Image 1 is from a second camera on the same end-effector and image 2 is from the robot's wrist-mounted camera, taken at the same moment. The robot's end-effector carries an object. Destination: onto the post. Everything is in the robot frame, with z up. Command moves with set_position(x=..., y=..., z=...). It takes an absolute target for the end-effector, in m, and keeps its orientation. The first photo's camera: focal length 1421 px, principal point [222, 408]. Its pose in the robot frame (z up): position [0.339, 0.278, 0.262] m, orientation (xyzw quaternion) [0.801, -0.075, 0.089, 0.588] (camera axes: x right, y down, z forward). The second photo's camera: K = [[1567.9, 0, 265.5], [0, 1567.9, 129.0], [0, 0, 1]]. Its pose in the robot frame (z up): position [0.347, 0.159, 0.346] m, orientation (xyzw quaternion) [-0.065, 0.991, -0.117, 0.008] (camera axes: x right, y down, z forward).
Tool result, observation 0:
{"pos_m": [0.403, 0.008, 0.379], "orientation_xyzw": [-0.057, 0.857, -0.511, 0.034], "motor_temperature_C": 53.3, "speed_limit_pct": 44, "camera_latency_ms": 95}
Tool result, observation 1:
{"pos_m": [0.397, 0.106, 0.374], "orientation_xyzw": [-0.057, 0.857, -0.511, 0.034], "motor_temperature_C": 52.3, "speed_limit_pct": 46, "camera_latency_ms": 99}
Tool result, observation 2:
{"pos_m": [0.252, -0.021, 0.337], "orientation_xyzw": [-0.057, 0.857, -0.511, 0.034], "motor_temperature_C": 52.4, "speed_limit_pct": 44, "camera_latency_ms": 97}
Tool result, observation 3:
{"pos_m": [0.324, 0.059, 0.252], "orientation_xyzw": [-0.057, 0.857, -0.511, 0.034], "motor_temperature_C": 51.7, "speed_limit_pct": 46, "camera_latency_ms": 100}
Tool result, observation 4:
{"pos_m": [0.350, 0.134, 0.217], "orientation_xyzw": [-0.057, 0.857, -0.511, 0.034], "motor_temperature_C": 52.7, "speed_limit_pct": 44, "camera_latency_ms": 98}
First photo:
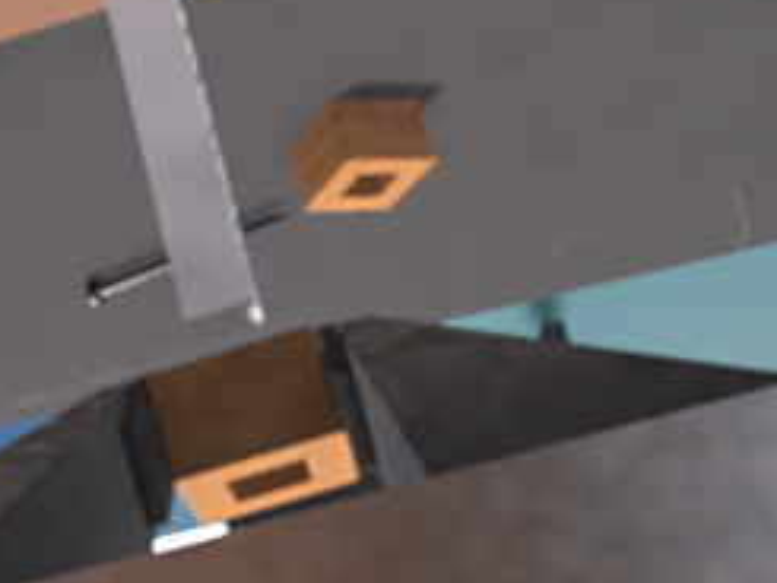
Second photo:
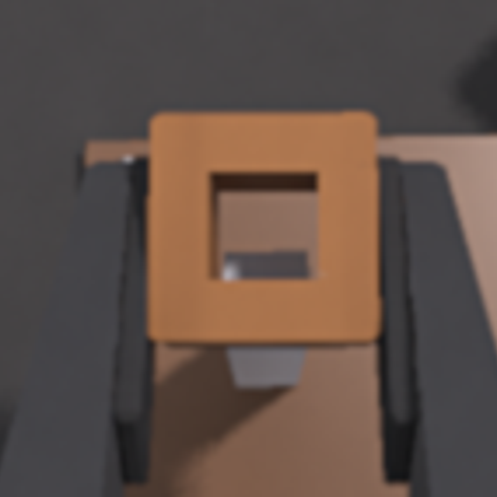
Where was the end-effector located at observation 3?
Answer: [0.324, 0.059, 0.252]
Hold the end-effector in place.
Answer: set_position(x=0.350, y=0.134, z=0.217)
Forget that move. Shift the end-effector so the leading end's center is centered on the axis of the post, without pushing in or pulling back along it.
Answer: set_position(x=0.350, y=0.138, z=0.217)
